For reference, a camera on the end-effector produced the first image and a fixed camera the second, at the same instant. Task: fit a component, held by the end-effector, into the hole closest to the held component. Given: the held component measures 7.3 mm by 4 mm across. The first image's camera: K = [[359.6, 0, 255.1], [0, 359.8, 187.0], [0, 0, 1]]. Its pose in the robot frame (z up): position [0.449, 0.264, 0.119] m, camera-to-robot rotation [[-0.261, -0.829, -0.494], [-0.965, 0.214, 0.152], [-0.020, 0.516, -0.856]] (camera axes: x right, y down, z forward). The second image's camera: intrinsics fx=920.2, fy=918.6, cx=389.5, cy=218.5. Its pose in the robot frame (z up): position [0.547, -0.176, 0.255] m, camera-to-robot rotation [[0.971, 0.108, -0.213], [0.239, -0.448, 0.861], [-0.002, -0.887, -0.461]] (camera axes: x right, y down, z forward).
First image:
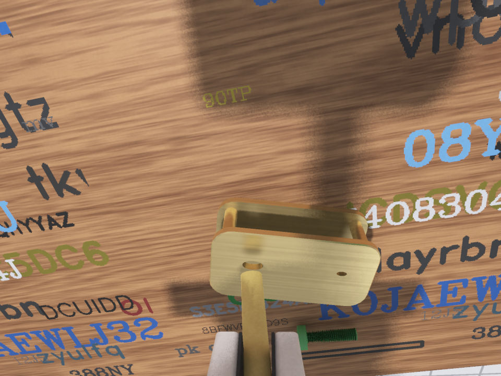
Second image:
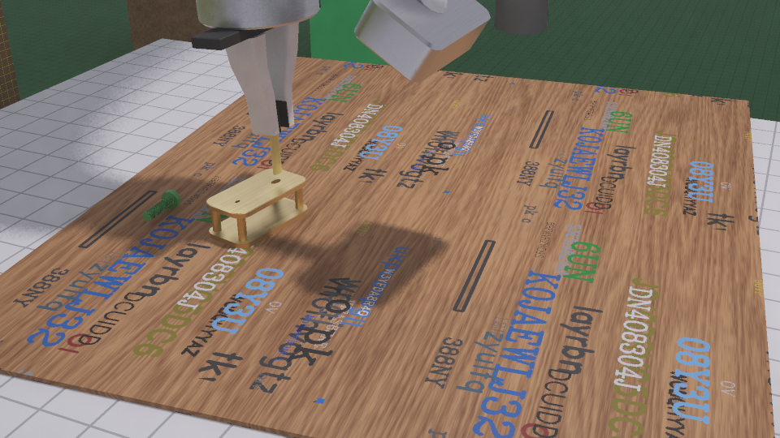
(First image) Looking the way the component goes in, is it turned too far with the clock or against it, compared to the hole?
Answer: Against it
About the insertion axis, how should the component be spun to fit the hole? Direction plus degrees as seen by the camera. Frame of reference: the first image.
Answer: CW 8°
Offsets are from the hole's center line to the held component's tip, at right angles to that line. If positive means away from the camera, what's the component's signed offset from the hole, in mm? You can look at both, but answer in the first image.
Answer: -1.5 mm
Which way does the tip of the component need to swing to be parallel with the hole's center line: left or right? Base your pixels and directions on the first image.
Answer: Right
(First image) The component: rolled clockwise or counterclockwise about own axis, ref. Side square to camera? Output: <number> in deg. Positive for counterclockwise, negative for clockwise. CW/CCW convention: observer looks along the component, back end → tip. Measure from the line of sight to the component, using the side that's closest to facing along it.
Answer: -1
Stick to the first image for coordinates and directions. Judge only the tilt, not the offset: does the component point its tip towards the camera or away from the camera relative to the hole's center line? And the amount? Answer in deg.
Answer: 1° away
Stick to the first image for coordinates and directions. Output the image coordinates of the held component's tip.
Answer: (251, 274)
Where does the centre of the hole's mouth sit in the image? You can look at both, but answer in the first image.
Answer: (252, 265)
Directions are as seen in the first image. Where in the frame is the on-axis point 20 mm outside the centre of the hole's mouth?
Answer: (250, 309)
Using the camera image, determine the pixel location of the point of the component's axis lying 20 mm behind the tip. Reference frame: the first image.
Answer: (254, 322)
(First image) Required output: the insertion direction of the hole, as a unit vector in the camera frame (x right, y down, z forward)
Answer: [0.02, -0.52, 0.86]
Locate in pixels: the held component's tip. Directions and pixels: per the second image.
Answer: (277, 172)
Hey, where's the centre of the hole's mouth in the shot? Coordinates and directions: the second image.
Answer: (275, 181)
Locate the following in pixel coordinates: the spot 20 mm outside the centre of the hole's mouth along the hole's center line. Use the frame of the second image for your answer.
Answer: (273, 150)
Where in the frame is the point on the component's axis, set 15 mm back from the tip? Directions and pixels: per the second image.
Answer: (275, 149)
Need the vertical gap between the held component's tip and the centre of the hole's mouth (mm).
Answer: 6.2
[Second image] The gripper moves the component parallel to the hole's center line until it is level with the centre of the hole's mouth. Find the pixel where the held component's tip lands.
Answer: (278, 181)
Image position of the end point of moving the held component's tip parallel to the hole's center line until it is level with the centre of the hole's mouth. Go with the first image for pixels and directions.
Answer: (251, 262)
